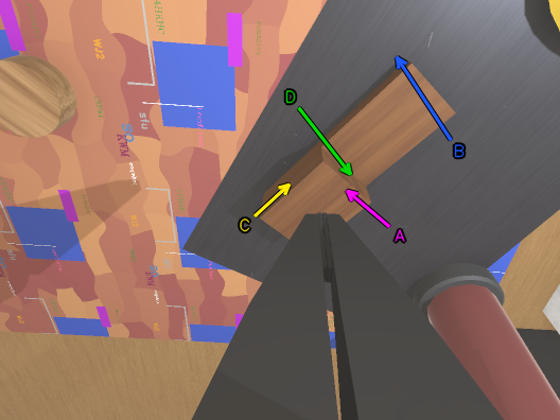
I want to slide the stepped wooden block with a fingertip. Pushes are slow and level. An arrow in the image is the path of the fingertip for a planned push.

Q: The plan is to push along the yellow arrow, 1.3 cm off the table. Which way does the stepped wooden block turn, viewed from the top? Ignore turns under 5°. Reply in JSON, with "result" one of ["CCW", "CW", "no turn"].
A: {"result": "CW"}
